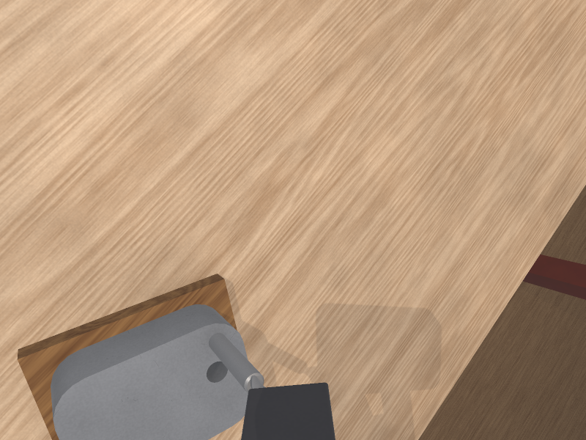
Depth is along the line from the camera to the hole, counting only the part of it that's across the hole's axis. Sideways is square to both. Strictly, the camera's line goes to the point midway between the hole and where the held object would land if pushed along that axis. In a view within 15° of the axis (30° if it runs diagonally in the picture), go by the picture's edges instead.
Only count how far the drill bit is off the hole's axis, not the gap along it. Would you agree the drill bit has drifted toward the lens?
Yes
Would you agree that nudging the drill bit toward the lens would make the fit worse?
Yes
